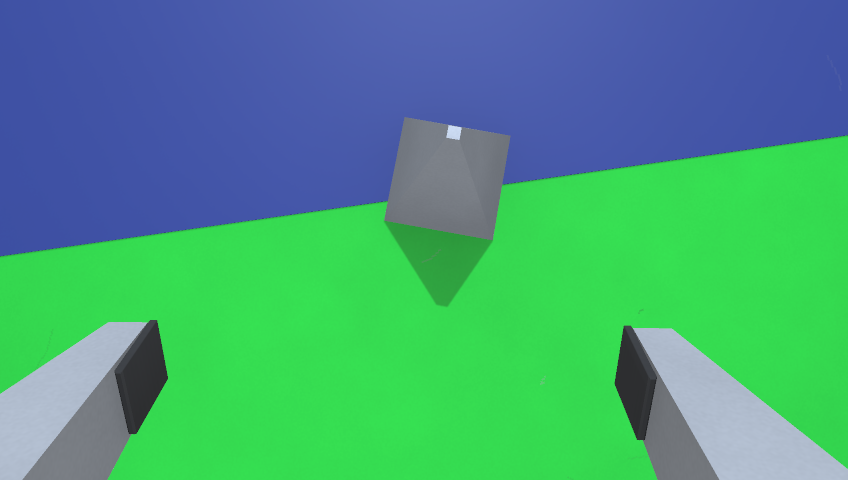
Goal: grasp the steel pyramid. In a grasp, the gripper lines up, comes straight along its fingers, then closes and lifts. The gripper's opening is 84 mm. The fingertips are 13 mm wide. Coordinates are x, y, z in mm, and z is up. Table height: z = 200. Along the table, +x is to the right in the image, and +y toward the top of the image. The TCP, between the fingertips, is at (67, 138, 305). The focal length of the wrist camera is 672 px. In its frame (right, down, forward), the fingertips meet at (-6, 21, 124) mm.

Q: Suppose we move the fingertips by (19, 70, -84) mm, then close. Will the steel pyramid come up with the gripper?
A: Yes.

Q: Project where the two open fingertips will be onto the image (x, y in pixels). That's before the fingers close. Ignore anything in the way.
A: (333, 132) and (591, 135)

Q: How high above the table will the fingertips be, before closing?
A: 21 mm

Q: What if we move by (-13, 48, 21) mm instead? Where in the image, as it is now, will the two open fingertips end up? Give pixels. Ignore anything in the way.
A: (54, 55) and (560, 60)

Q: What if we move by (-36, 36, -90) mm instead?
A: (164, 240) and (422, 243)
